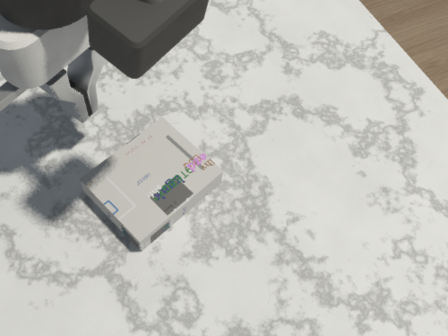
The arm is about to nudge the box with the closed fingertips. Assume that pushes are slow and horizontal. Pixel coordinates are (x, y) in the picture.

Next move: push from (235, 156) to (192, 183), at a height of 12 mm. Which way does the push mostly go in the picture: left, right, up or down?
left

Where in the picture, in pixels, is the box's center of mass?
(152, 181)

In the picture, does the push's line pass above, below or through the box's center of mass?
Below it

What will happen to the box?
It slides, and turns clockwise by about 10° (seen from above).
